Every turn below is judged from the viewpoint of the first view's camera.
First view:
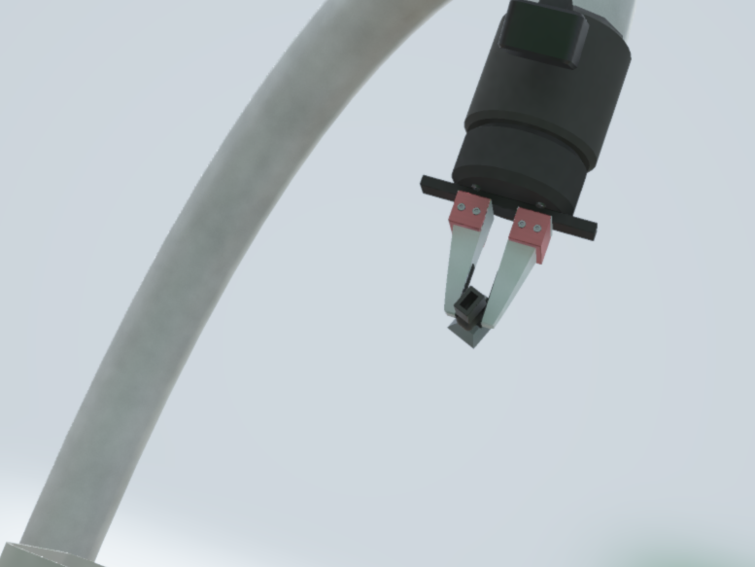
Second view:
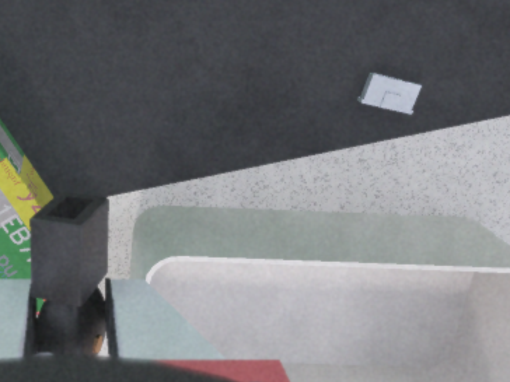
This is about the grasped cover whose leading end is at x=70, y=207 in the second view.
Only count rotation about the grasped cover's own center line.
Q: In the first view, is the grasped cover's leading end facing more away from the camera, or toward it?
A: Toward
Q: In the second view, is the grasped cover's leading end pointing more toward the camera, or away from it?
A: Toward
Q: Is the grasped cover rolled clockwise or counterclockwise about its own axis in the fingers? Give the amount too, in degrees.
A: Clockwise, 21°
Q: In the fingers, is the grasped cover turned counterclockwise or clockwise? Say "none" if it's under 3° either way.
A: Clockwise
